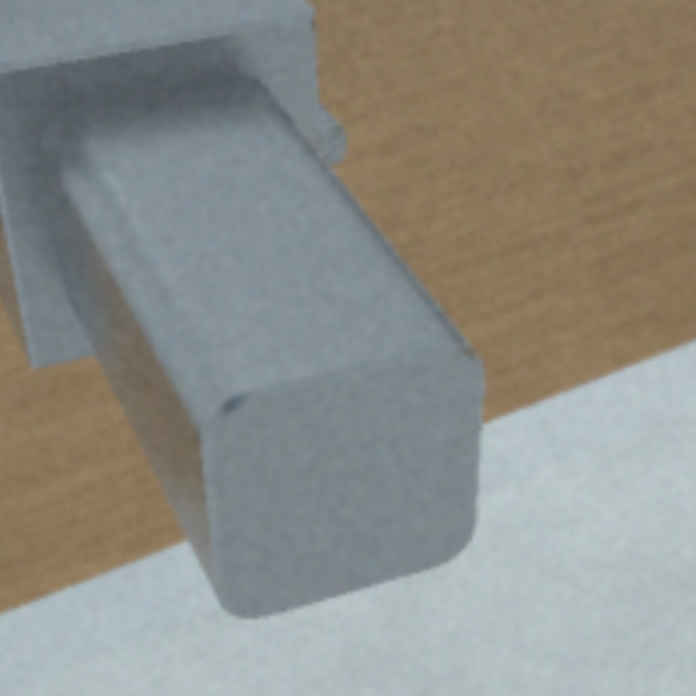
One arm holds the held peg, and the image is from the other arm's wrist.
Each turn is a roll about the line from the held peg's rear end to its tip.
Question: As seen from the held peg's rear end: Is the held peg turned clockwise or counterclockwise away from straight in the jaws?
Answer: clockwise
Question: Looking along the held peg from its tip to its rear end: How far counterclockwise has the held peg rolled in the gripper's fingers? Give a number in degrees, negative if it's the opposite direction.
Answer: 2
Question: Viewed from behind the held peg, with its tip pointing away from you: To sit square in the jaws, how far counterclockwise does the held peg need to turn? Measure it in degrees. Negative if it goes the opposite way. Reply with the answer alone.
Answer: 2
